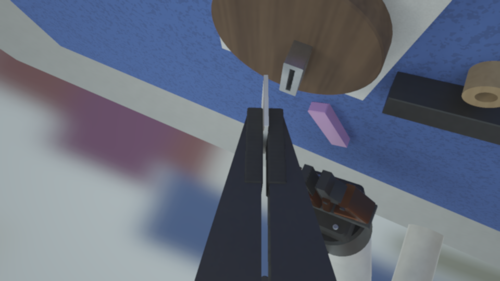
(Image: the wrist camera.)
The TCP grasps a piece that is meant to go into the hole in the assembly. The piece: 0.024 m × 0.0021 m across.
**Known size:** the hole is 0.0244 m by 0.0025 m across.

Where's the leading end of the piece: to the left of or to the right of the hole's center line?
left
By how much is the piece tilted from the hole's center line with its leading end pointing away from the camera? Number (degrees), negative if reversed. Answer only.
22.4
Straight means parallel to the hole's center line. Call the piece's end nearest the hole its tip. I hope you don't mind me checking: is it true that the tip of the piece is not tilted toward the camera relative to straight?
Yes
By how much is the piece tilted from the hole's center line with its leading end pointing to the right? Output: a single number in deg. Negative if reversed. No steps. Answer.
-18.7
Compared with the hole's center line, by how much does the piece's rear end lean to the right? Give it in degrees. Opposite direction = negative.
18.7
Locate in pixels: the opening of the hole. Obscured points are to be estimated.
[289, 81]
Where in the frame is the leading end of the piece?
[264, 91]
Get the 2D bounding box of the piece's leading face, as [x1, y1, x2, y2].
[261, 74, 268, 105]
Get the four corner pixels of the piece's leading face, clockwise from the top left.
[263, 74], [268, 74], [265, 105], [261, 105]
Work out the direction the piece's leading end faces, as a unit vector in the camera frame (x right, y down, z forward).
[0.02, -0.83, 0.55]
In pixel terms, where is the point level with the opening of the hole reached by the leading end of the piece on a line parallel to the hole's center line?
[272, 74]
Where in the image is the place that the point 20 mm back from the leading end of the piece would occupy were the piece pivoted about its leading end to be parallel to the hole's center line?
[249, 123]
